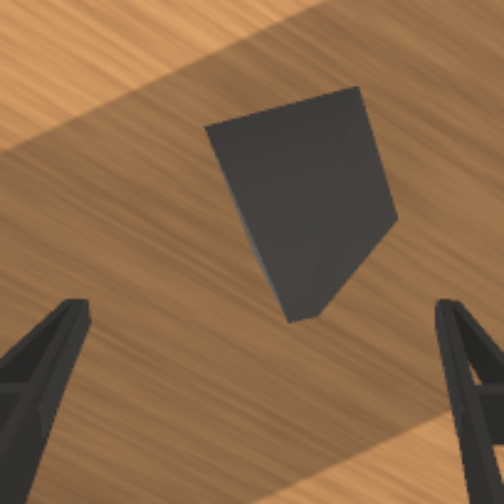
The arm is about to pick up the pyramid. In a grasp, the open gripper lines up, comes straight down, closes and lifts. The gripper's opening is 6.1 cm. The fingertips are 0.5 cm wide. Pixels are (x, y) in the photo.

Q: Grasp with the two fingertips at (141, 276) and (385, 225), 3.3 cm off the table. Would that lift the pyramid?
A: Yes.
